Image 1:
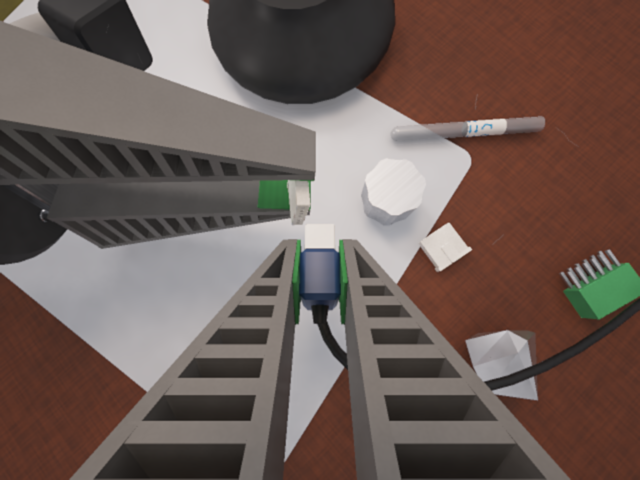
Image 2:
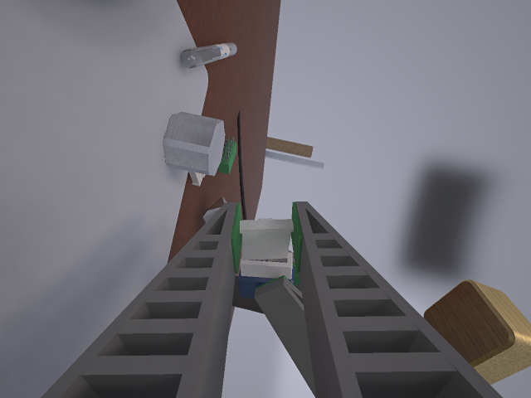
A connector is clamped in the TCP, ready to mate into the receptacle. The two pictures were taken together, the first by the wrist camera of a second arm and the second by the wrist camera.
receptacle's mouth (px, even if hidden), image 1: [319, 237]
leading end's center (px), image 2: [264, 255]
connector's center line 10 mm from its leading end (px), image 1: [298, 193]
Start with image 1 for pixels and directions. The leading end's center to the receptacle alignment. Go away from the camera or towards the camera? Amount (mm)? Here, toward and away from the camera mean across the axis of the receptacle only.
0.8 mm towards
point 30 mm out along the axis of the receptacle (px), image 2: [266, 207]
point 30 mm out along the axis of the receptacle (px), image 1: [319, 170]
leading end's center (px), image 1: [300, 216]
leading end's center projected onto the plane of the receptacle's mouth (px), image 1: [299, 237]
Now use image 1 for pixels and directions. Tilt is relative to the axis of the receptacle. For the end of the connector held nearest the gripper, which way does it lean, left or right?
left
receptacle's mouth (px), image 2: [266, 257]
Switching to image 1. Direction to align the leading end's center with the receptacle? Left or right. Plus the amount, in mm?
7.7 mm right
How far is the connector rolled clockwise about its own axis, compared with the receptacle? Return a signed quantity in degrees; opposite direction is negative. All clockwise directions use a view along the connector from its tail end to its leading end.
-10.8
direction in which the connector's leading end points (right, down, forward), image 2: [-0.05, 0.79, 0.61]
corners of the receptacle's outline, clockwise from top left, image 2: [247, 252], [287, 255], [287, 262], [245, 260]
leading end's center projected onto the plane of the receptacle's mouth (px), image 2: [264, 269]
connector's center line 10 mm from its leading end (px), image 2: [265, 240]
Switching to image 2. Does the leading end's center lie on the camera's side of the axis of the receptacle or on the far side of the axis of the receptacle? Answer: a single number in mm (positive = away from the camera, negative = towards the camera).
-7.7
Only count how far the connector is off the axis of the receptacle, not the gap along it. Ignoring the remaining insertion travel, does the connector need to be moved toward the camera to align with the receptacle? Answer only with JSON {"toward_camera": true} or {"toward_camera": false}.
{"toward_camera": false}
